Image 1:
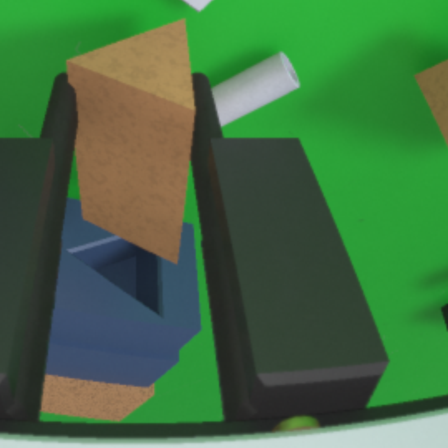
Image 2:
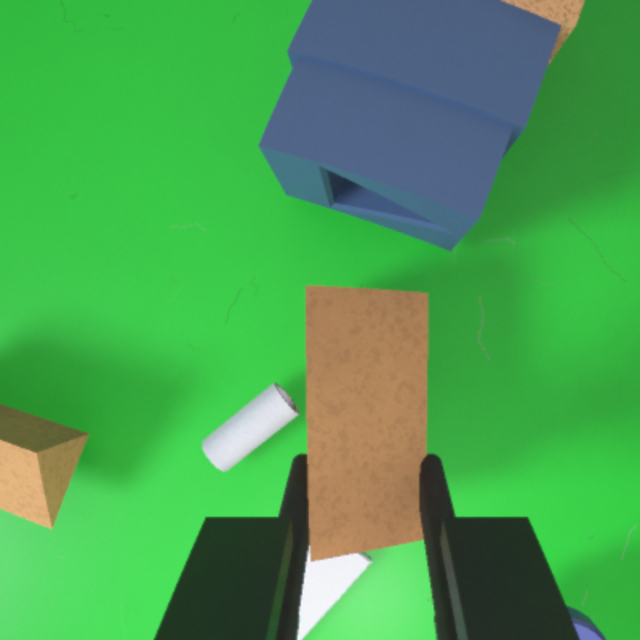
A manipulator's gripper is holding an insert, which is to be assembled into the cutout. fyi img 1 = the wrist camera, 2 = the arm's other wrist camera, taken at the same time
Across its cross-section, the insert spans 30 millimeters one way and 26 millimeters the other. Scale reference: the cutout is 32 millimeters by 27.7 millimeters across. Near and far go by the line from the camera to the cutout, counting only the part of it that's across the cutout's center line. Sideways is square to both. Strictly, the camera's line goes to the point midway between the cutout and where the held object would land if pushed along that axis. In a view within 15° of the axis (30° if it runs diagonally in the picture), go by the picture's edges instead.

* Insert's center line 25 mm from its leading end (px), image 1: (145, 161)
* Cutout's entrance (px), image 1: (130, 262)
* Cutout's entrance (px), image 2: (368, 202)
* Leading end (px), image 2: (351, 292)

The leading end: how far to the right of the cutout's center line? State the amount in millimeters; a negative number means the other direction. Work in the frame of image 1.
-4

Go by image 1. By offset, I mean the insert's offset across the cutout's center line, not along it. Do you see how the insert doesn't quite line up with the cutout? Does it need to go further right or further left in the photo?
It needs to go further right.
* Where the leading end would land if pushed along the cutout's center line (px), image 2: (382, 209)

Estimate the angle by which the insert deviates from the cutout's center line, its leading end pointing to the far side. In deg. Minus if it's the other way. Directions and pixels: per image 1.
10.4

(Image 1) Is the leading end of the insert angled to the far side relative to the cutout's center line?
Yes

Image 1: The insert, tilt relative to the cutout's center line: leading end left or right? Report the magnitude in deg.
17.1 degrees right
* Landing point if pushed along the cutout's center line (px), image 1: (120, 255)
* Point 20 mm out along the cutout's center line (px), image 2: (337, 284)
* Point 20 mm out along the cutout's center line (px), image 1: (154, 228)
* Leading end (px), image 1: (144, 218)
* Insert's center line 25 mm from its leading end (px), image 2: (351, 401)

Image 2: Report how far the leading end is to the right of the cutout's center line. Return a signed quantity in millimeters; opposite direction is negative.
4

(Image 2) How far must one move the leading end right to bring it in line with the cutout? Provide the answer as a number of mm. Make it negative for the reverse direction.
-4

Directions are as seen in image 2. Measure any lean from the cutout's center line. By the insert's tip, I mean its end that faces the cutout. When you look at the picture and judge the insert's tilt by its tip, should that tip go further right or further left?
The tip should go further right.

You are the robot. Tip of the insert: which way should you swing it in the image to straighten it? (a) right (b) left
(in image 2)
a
